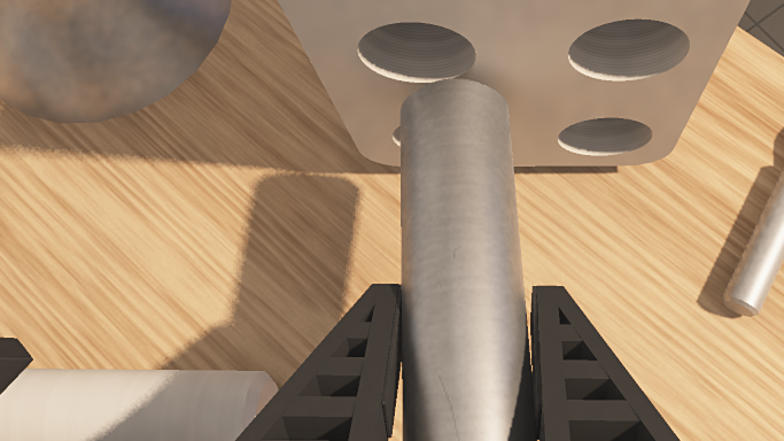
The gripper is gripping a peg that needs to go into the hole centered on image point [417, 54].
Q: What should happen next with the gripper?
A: Tilt the peg's back end 3.3° to the left and 10.1° away from the viewer, pivoting on its tip. Shift the peg 7.0 mm to the left and 11.9 mm toward the viewer. Then guide it straight in.
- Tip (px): (454, 105)
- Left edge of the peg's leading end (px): (410, 105)
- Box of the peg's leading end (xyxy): [410, 78, 496, 129]
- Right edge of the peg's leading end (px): (496, 105)
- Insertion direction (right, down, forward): [0.01, -0.95, 0.30]
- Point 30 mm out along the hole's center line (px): (409, 219)
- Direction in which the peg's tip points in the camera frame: [-0.06, -0.89, 0.46]
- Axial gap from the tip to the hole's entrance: 3.5 mm
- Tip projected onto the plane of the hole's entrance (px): (454, 88)
